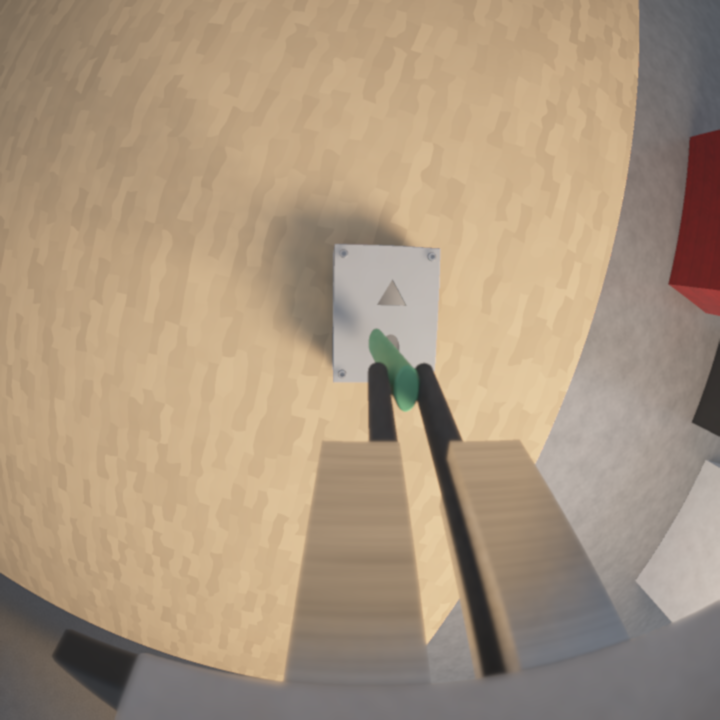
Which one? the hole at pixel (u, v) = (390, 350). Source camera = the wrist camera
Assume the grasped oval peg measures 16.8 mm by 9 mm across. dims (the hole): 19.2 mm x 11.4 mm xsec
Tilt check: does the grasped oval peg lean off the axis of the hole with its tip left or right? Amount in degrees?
0 degrees
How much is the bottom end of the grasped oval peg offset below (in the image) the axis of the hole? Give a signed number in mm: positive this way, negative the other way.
-6.8
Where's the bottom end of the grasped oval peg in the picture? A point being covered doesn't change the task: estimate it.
(376, 342)
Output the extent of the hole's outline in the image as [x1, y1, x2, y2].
[380, 334, 399, 365]
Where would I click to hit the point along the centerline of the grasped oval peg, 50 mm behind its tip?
(390, 363)
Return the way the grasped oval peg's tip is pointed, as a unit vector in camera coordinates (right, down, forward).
[-0.08, -0.22, 0.97]
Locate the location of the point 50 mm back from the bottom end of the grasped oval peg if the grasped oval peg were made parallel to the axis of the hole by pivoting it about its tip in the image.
(390, 363)
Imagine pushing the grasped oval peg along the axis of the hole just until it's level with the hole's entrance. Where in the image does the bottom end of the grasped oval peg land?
(373, 339)
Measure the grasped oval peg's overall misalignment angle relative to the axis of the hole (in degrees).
0 degrees
